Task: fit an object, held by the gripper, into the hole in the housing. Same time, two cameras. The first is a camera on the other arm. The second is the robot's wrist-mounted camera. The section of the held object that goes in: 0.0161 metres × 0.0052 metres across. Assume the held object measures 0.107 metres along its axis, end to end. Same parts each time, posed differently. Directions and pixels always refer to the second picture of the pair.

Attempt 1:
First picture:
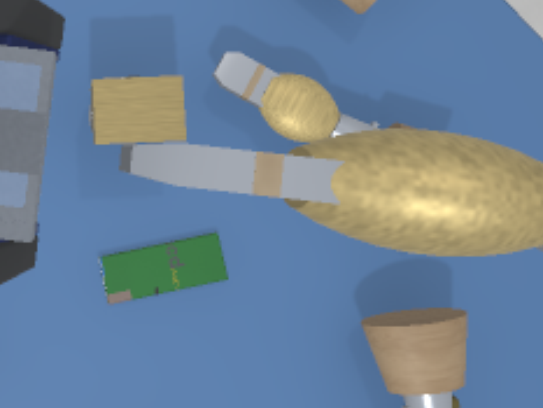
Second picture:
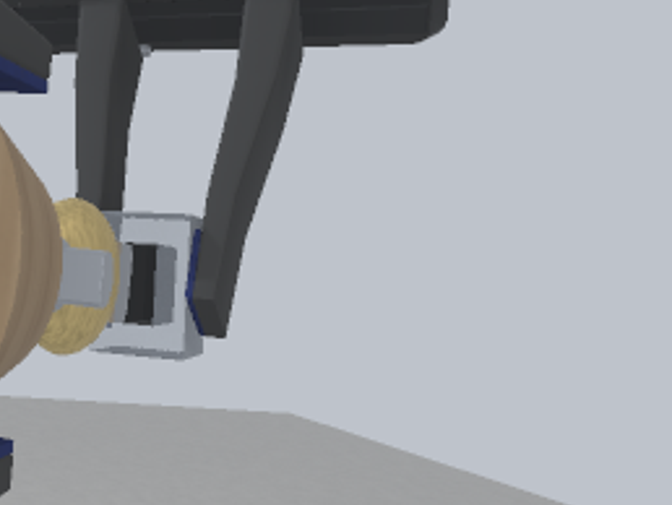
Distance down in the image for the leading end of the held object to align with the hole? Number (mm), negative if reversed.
0.0
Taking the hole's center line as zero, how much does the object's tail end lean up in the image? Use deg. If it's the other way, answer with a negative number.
1
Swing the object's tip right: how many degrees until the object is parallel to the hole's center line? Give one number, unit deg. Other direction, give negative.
1
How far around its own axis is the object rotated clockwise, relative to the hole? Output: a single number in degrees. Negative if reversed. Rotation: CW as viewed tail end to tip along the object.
2
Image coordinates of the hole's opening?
(138, 283)

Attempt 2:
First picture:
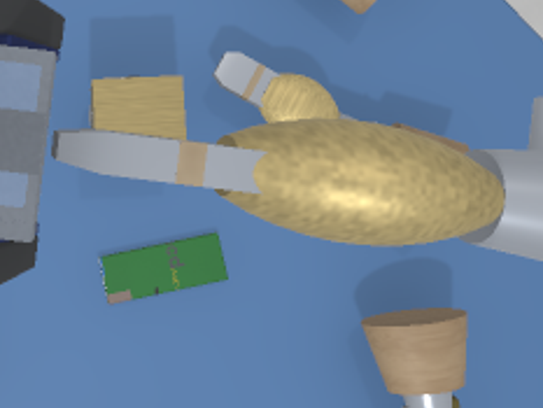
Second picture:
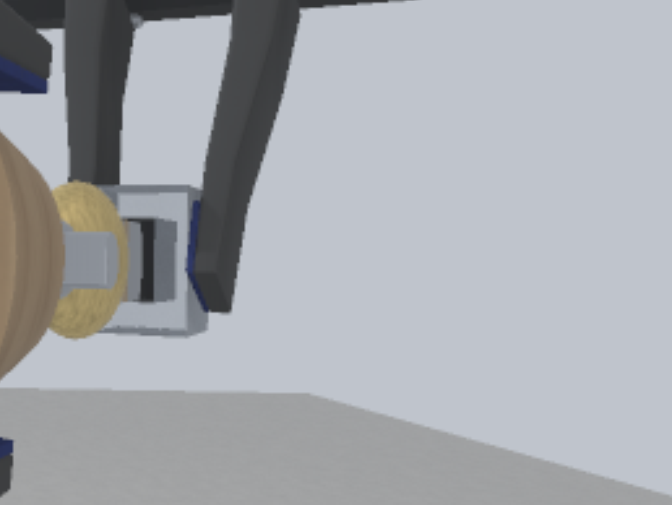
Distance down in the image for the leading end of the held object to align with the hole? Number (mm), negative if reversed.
-0.4
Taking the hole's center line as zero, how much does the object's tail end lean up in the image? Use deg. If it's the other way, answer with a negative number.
0
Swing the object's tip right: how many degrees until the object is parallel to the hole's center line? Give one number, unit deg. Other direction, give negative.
0
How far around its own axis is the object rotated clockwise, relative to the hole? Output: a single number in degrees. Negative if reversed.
0
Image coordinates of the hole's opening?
(136, 259)

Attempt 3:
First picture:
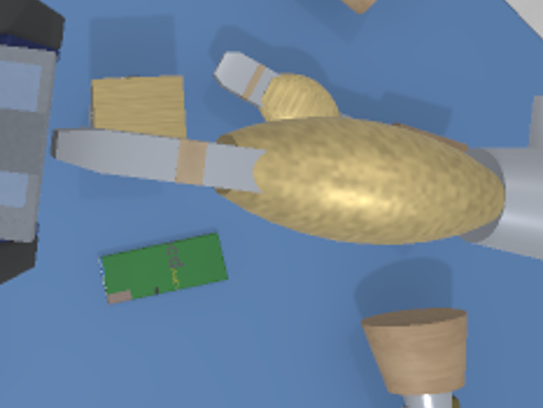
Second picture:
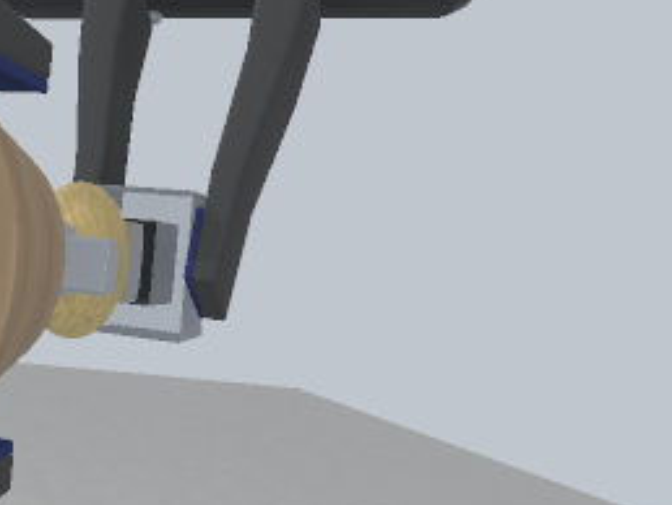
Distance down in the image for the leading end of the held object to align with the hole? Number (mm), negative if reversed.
0.0
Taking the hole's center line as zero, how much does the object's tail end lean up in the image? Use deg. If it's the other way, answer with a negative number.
0
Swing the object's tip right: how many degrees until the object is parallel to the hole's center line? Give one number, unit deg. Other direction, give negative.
0
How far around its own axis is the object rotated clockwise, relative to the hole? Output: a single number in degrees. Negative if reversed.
0
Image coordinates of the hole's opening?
(135, 261)
